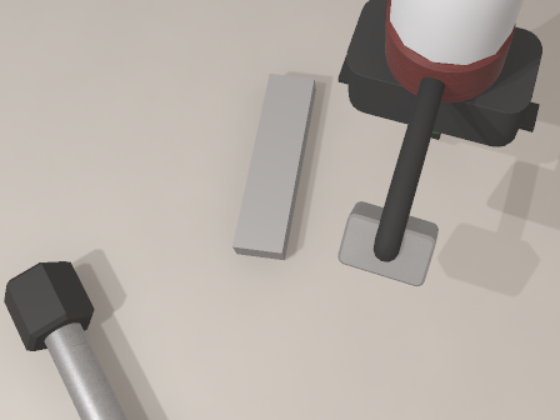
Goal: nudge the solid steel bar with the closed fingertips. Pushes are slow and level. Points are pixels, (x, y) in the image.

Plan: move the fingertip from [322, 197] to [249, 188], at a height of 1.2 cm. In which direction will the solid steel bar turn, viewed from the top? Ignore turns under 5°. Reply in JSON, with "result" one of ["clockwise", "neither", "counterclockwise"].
{"result": "clockwise"}
